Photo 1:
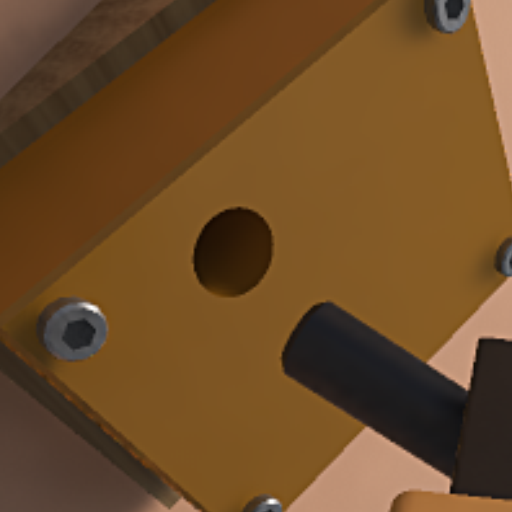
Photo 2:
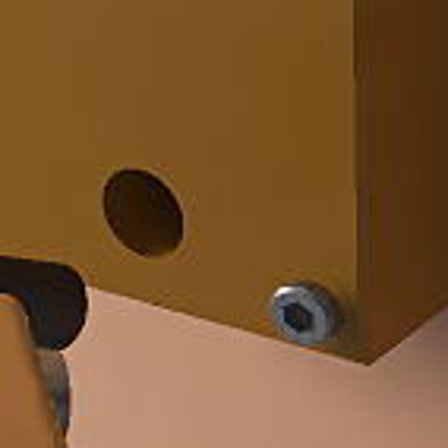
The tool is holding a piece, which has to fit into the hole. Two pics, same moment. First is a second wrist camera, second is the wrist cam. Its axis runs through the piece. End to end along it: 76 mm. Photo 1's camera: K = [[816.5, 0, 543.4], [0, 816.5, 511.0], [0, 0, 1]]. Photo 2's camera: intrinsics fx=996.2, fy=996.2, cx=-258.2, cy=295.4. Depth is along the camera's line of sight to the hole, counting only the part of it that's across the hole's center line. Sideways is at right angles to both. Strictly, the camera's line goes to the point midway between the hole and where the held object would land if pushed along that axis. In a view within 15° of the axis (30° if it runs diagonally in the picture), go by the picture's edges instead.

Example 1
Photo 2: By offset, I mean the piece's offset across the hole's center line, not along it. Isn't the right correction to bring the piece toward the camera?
No
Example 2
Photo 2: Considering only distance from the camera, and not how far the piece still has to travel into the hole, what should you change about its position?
Move it farther from the camera
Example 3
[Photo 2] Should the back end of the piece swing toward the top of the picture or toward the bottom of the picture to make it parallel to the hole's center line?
Down
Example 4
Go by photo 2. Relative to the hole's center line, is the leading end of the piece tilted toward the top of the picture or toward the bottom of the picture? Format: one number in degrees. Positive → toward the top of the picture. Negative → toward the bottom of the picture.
-29
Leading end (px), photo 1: (300, 333)
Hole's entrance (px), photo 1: (234, 253)
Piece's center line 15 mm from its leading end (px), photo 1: (416, 407)
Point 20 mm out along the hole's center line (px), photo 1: (344, 320)
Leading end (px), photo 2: (62, 308)
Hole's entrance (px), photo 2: (141, 213)
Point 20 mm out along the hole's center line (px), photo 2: (20, 283)
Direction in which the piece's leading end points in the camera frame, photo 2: [0.92, 0.10, 0.39]
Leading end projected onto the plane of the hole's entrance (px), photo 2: (178, 238)
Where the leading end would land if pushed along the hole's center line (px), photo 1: (196, 266)
